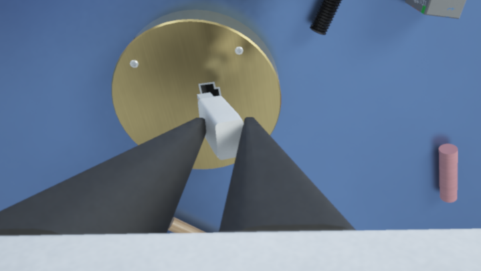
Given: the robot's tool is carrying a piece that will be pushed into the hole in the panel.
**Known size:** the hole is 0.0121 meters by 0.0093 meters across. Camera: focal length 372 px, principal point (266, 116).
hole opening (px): (208, 94)
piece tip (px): (204, 104)
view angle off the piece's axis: 21.3°
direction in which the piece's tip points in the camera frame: [-0.36, -0.32, 0.87]
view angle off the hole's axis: 27.2°
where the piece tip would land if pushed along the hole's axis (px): (207, 89)

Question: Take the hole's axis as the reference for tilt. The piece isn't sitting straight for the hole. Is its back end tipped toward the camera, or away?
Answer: Toward

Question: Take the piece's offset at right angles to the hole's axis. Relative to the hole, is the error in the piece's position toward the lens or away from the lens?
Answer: Toward the lens

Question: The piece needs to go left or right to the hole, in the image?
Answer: Right

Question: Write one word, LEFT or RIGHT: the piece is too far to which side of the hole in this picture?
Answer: LEFT

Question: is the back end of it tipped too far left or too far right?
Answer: right

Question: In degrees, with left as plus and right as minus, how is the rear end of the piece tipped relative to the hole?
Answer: -15.7°
